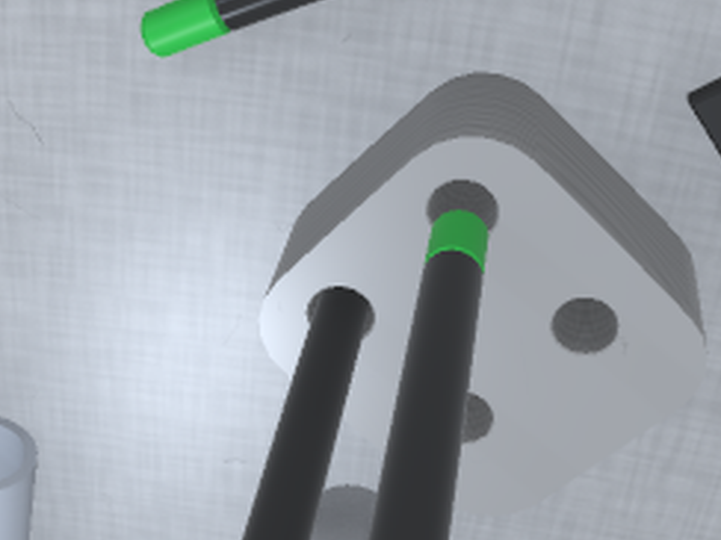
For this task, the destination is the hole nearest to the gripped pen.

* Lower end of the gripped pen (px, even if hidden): [460, 232]
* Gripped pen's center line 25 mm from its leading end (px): [444, 327]
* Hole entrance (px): [462, 211]
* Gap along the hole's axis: 2.7 mm
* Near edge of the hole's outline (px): [468, 181]
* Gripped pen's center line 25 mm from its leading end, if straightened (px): [444, 327]

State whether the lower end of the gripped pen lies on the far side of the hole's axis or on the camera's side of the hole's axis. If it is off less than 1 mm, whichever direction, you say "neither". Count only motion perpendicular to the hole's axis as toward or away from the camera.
Far side

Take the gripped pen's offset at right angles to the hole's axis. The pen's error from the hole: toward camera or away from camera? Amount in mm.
Away from camera, 1.8 mm.
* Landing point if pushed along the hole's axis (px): [461, 223]
